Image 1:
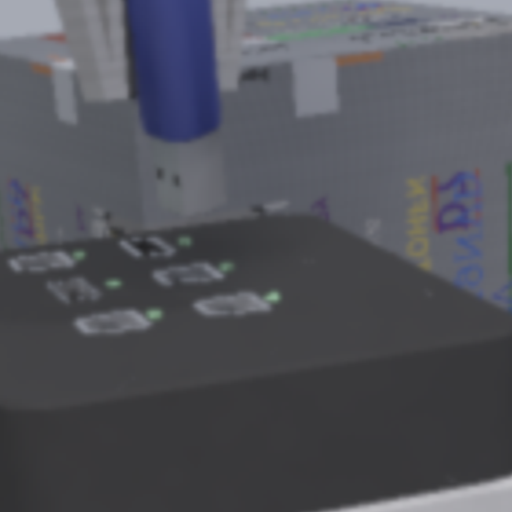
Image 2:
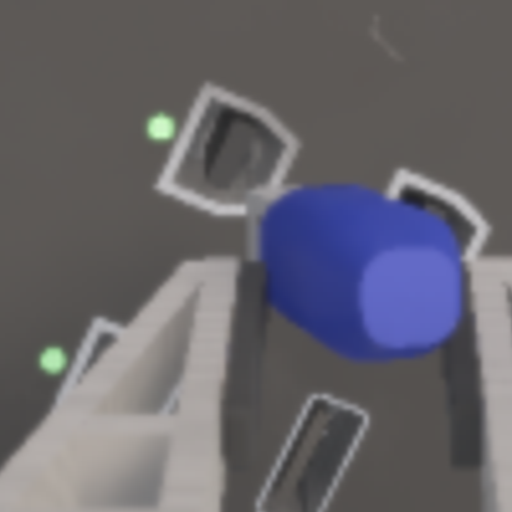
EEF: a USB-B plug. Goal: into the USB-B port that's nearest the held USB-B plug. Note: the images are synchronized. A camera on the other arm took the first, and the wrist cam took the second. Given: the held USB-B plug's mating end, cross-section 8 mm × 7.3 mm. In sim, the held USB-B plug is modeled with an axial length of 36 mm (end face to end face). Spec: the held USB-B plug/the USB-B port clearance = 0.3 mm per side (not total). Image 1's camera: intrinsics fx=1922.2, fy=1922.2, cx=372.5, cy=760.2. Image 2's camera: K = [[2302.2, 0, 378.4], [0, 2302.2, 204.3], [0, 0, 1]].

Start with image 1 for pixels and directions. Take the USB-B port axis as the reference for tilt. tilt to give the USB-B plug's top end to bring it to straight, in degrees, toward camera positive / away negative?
-15°
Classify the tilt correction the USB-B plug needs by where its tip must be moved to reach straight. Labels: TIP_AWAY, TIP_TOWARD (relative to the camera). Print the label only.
TIP_TOWARD
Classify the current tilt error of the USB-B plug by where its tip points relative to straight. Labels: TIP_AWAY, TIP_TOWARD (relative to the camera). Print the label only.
TIP_AWAY
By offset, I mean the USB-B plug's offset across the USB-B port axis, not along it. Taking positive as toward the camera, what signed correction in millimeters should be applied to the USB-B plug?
-1.3 mm
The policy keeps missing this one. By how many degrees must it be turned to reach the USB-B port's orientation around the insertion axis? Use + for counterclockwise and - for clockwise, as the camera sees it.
-26°
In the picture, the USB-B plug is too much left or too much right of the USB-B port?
Too much left
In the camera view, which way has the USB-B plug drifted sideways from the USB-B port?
To the left
